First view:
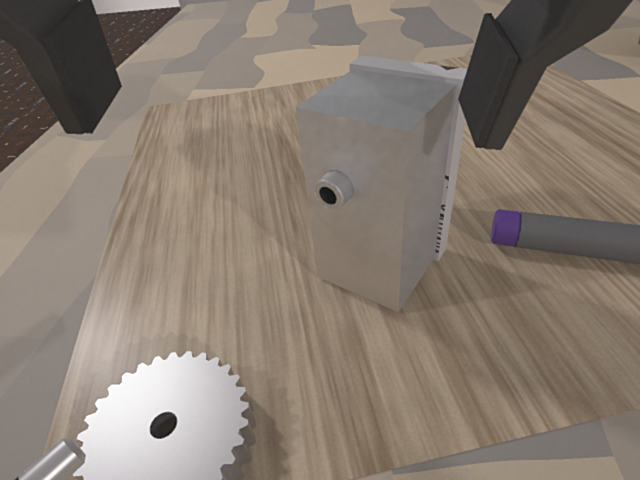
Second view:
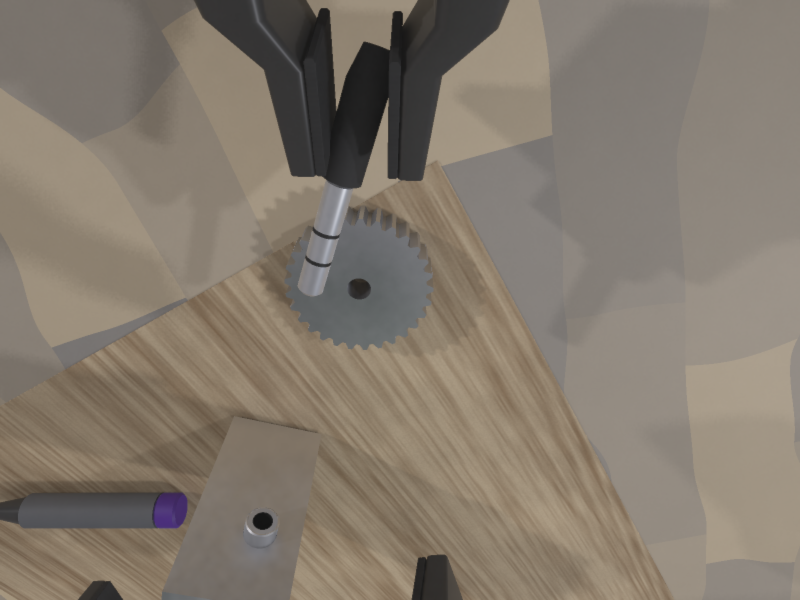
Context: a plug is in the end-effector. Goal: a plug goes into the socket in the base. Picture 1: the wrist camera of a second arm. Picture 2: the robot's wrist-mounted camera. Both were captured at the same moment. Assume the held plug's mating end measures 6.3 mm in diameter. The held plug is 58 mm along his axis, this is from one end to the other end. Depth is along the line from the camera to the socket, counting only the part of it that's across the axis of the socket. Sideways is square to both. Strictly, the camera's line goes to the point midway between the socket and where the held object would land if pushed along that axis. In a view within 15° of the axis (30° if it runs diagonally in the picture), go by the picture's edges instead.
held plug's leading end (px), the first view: [78, 446]
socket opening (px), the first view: [327, 195]
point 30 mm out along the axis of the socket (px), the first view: [265, 253]
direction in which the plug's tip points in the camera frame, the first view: [0.61, -0.56, 0.56]
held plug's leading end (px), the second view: [309, 291]
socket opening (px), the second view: [262, 521]
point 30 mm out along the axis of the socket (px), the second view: [276, 458]
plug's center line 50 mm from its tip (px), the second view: [367, 87]
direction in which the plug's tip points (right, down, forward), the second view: [-0.32, 0.82, 0.48]
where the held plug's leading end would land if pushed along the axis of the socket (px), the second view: [261, 514]
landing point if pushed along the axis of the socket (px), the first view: [331, 202]
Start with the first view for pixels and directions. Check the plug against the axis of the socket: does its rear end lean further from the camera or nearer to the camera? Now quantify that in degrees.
further, 2.0°
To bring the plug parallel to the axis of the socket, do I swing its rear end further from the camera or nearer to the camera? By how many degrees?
nearer, 2.0°
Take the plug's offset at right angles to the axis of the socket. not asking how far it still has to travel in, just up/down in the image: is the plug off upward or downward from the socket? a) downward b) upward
a
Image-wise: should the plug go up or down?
Up
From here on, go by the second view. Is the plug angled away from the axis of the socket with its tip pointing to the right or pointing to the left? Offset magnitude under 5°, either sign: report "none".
none
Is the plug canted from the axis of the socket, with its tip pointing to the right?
no
